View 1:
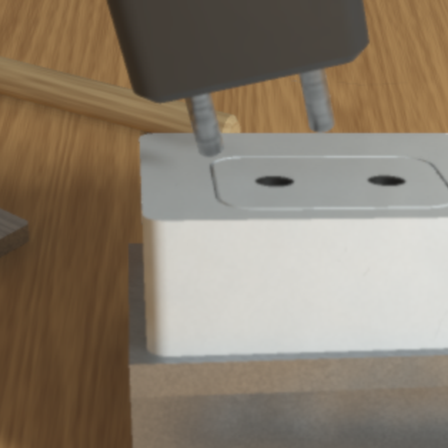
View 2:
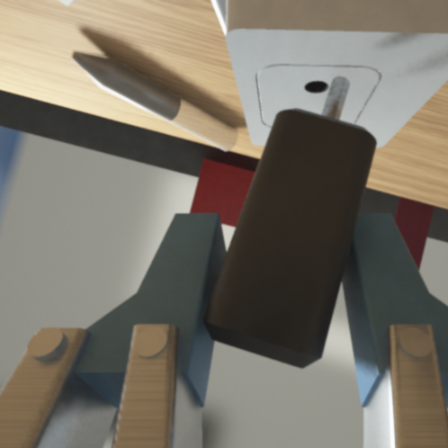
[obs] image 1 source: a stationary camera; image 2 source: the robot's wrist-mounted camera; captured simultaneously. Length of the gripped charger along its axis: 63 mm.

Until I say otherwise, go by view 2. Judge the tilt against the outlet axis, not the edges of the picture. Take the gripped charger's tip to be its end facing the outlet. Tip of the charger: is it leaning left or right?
Right.

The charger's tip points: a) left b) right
b

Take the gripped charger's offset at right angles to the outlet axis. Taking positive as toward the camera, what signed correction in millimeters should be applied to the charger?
-9.6 mm

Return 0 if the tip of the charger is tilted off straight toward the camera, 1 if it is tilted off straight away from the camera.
1

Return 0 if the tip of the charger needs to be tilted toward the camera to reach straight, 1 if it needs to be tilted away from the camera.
0

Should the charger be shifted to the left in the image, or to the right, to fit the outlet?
It should be shifted to the left.
